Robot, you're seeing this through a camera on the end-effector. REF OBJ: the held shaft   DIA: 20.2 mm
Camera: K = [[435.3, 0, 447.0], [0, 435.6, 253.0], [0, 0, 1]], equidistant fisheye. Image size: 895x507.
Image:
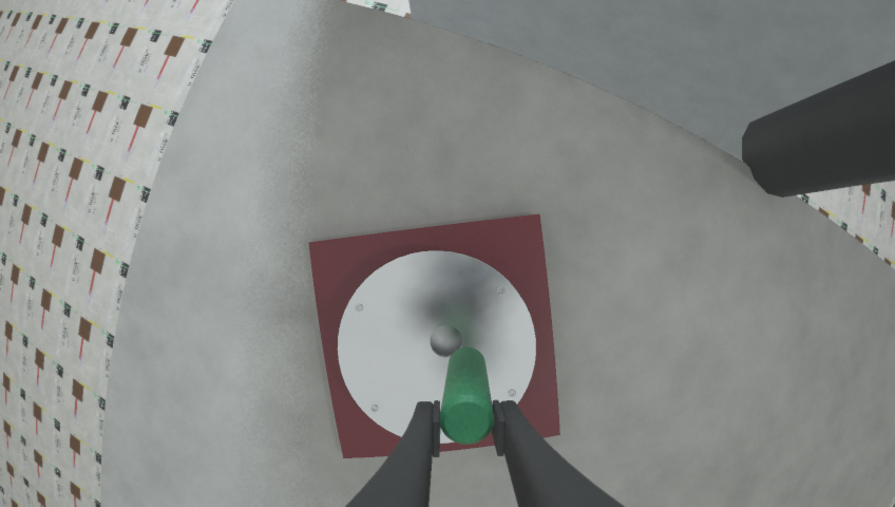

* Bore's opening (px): (446,341)
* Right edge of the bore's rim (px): (462,341)
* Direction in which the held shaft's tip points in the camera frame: [0.04, -0.01, 1.00]
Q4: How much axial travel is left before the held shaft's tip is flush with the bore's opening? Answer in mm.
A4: Unclear when looking along the axis: probably 21 to 50 mm. A side view would settle it.
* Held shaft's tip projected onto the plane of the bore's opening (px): (464,350)
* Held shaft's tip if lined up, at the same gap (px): (446,354)
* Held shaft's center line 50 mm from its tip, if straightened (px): (472,392)
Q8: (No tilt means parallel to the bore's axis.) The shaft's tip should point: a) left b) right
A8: a
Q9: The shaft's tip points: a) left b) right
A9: b
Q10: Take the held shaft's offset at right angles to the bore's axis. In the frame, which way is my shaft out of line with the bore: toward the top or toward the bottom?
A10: bottom
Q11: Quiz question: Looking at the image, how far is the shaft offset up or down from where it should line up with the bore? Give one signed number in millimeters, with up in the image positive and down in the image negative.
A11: -5.4 mm
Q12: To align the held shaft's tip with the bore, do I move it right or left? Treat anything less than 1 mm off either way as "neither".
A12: Left
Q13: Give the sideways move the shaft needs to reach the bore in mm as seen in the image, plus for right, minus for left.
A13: -11.3 mm
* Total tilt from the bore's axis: 3°
